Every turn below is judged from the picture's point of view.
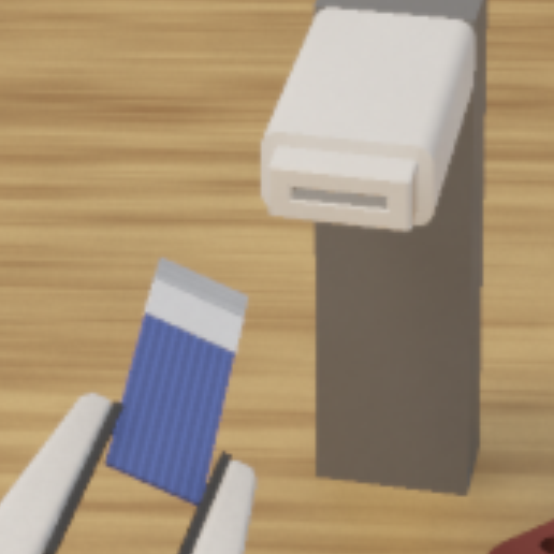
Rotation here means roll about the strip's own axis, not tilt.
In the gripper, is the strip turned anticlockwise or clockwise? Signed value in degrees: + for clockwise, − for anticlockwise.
4.9
